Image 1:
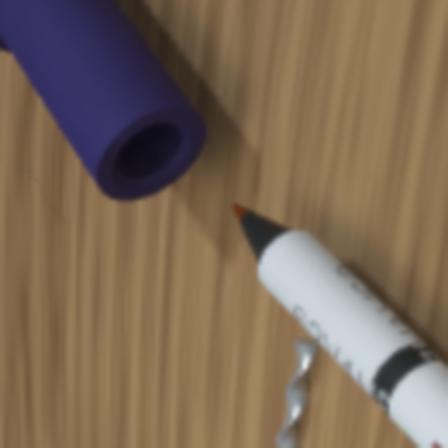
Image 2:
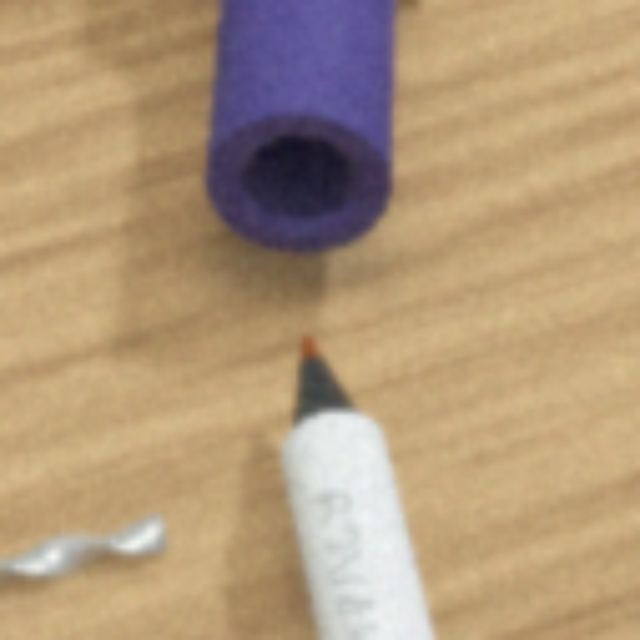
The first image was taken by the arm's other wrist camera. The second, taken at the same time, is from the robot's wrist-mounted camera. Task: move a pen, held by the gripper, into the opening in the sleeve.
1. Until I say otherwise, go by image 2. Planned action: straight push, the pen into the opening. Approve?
Not yet. Swing the pen's rear end 11° left and 3° to the far side, pivoting on its leading end. Shift the pen 1.3 mm left and 5.8 mm to the near side. Then guide it straight in.
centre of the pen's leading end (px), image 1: [235, 206]
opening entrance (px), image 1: [151, 155]
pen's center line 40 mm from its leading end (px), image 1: [412, 385]
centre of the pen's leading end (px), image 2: [306, 339]
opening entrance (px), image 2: [298, 185]
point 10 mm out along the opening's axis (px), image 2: [294, 267]
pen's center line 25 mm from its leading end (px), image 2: [357, 556]
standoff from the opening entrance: 12.8 mm
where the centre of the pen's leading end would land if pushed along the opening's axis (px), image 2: [311, 234]
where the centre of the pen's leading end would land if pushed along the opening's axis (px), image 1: [190, 144]
